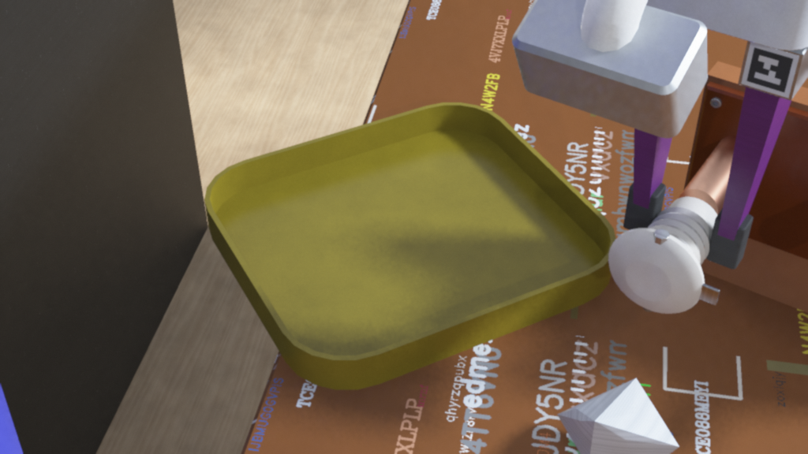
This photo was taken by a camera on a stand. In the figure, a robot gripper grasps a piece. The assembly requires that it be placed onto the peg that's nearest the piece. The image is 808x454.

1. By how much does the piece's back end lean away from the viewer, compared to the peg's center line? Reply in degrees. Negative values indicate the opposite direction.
0.7
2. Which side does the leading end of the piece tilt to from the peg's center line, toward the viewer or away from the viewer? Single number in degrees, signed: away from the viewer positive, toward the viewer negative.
-0.7
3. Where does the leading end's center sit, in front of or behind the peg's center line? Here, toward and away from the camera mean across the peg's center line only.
in front
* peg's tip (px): [697, 206]
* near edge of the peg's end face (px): [707, 193]
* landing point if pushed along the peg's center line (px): [703, 206]
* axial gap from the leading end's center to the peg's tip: 0.92 cm
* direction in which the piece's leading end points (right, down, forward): [0.56, -0.54, 0.62]
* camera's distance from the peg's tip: 44.1 cm
